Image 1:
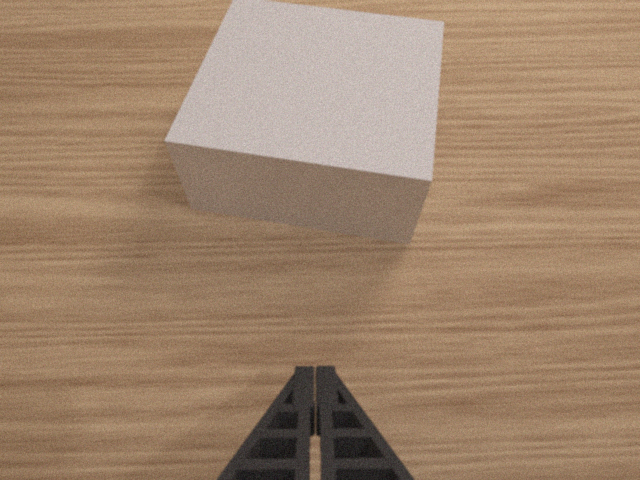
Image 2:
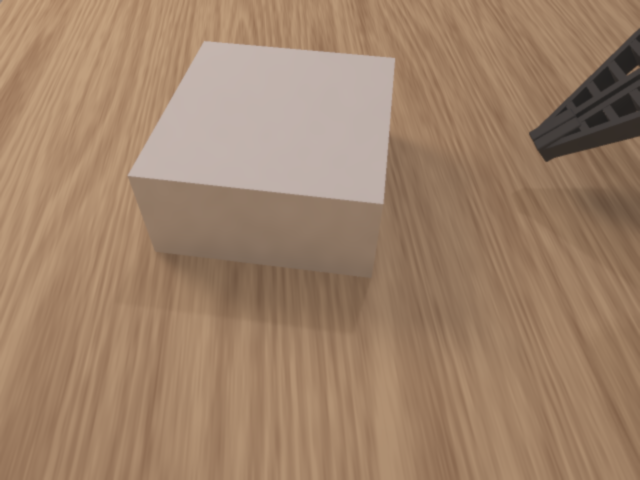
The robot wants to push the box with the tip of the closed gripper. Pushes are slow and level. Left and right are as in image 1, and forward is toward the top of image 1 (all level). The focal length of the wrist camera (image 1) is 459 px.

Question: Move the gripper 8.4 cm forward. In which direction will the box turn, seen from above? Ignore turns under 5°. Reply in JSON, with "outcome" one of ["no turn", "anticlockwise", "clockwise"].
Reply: {"outcome": "no turn"}
